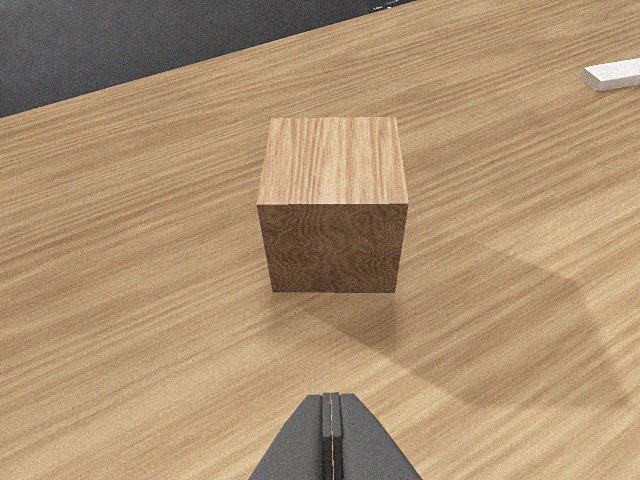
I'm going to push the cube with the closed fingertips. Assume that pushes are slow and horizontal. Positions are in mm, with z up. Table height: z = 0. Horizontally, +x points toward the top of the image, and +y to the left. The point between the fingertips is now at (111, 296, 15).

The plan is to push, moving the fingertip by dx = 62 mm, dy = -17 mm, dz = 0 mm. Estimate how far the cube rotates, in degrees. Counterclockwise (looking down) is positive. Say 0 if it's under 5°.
12

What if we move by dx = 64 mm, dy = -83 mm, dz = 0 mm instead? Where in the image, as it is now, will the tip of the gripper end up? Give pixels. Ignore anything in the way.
(537, 250)

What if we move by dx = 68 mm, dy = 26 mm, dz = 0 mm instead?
(265, 250)
